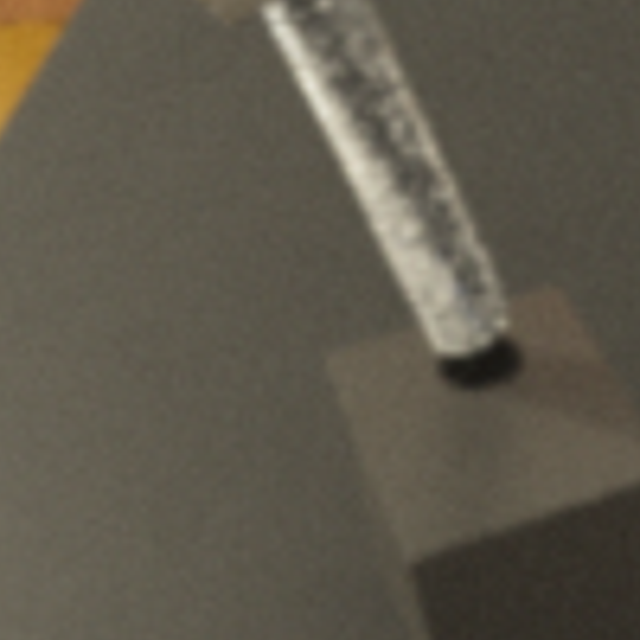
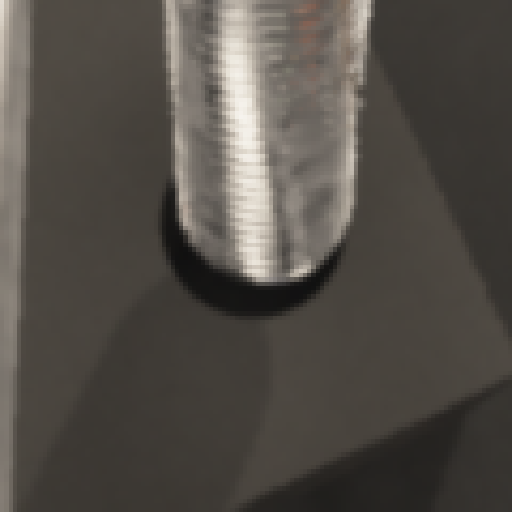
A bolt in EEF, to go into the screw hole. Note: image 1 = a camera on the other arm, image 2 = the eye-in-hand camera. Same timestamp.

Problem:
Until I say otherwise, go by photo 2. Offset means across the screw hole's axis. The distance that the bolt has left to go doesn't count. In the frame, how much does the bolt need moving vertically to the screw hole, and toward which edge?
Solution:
0.8 mm, toward the bottom edge
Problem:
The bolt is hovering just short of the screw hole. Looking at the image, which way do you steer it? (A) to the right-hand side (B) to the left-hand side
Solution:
B
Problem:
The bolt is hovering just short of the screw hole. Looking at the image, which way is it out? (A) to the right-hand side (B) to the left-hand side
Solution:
A
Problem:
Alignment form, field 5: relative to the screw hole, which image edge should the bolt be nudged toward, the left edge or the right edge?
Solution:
Left edge
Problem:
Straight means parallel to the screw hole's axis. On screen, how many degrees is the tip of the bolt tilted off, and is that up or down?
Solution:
12°, down
